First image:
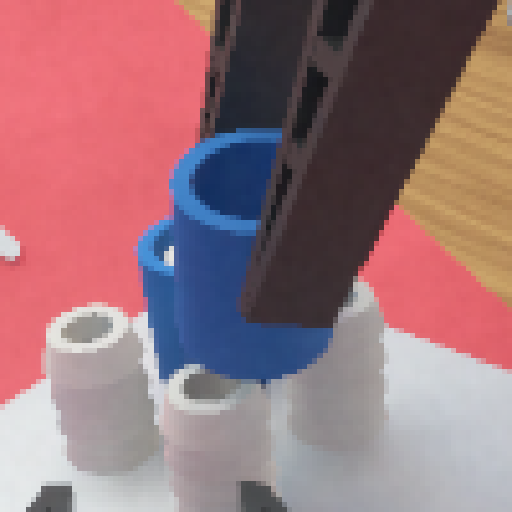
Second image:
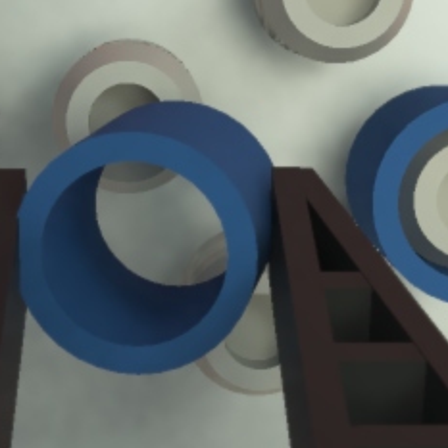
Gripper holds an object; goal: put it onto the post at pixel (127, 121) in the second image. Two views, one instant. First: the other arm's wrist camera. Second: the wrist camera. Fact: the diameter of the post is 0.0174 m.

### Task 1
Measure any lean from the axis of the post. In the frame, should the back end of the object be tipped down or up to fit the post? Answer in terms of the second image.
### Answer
up

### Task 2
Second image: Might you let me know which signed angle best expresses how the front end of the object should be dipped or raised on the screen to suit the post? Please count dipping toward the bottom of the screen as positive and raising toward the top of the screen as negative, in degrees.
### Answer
+3.1°

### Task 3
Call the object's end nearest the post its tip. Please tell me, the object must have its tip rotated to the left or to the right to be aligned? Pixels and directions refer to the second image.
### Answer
To the left.

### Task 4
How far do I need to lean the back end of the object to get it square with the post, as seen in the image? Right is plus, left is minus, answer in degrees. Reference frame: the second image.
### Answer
9.6°

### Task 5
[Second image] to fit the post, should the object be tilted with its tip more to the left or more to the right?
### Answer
left

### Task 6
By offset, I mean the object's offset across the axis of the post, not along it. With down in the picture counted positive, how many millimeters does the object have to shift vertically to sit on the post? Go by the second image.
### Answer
-8.9 mm

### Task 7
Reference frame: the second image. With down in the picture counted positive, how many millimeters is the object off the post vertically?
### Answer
8.9 mm

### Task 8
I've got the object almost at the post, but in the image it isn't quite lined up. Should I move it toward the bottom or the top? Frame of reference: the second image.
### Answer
top

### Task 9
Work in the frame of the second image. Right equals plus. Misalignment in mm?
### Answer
5.3 mm
